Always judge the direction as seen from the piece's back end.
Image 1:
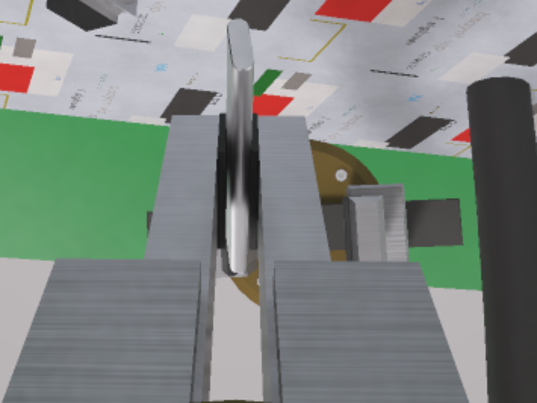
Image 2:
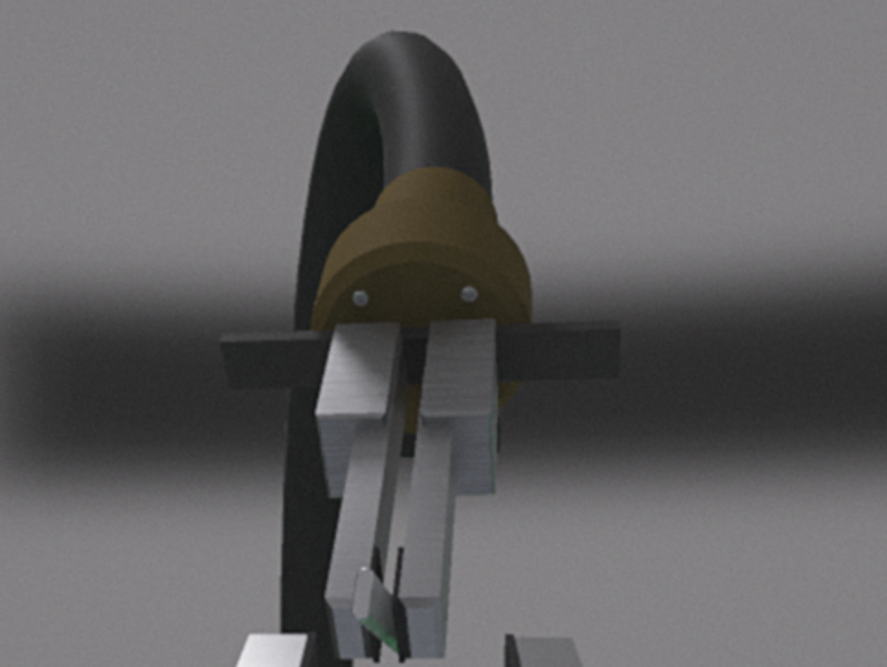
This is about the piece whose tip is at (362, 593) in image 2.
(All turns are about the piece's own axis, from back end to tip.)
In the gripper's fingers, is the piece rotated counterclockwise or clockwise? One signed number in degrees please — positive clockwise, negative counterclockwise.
-7
